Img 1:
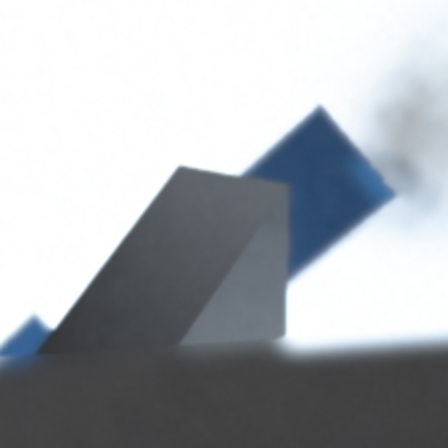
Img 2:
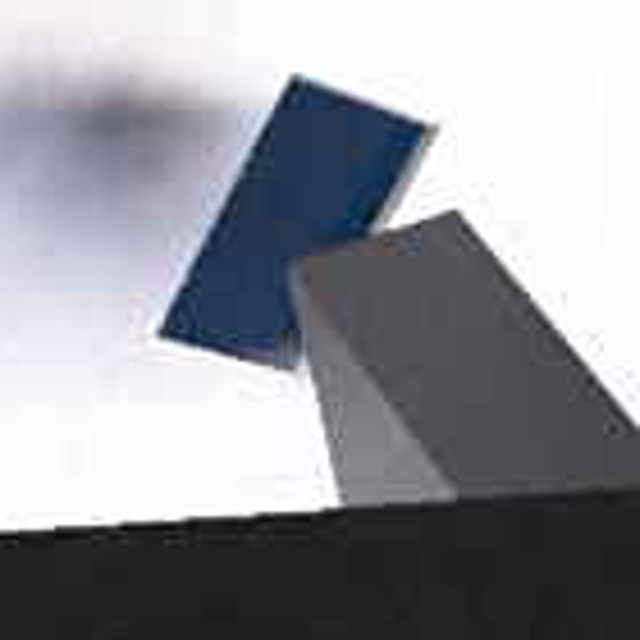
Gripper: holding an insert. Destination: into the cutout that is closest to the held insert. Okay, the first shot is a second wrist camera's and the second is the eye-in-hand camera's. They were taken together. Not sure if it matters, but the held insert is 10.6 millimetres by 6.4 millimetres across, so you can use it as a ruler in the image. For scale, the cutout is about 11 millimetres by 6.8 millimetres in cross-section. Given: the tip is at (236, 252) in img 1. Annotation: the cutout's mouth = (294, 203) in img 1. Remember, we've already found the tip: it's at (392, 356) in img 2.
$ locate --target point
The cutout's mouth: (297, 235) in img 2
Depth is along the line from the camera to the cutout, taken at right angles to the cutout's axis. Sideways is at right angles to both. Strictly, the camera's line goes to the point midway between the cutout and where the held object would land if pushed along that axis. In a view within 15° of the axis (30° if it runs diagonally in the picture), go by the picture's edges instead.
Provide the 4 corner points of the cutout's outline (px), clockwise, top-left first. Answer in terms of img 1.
(202, 207), (316, 105), (393, 199), (274, 294)
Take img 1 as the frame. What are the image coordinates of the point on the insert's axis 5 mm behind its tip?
(201, 302)
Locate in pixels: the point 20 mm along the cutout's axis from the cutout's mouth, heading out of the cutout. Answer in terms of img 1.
(110, 364)
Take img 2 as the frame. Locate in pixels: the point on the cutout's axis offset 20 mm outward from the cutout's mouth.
(589, 533)
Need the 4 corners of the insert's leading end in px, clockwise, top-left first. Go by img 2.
(282, 259), (452, 201), (495, 445), (335, 504)
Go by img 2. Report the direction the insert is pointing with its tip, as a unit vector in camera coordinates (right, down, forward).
[-0.45, -0.61, 0.66]
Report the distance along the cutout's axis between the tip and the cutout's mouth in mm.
7 mm
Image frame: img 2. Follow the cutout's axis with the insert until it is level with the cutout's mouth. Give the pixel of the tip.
(290, 252)
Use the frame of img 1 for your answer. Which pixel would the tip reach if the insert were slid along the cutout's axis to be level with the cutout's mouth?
(300, 196)
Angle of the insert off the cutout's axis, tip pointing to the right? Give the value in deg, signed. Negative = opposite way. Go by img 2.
4.4
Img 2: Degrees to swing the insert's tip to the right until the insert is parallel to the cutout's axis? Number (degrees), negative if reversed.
-4.4
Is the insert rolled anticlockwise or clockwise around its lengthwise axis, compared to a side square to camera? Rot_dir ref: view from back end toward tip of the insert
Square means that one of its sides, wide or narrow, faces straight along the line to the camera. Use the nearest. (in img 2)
Clockwise
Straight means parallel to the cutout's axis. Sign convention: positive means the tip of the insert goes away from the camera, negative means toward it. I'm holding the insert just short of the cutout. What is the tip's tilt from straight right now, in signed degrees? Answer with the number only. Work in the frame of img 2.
8.3
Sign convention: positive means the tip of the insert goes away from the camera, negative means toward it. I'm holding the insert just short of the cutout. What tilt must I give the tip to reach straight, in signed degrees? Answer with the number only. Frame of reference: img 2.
-8.3
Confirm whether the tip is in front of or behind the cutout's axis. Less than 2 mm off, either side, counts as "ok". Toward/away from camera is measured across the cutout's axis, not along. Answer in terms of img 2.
ok
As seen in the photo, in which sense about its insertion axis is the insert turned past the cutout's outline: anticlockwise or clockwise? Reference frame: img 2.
anticlockwise
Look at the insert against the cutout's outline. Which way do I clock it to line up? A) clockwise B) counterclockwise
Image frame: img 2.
A
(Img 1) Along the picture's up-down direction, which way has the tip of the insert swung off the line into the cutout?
Upward
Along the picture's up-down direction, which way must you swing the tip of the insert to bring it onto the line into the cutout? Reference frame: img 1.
Downward
